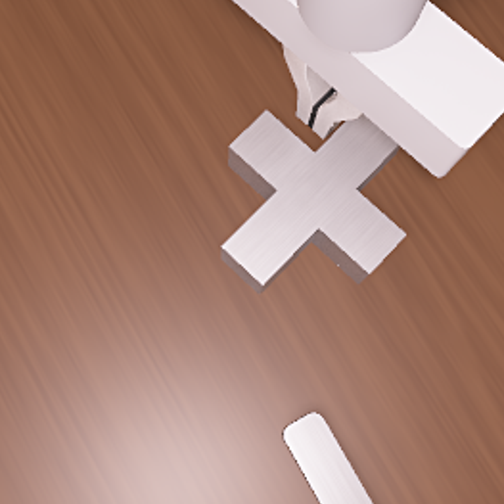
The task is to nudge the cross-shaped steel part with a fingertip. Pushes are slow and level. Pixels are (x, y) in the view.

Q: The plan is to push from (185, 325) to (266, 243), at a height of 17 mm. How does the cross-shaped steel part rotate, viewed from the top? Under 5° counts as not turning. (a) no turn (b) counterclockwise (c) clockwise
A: a
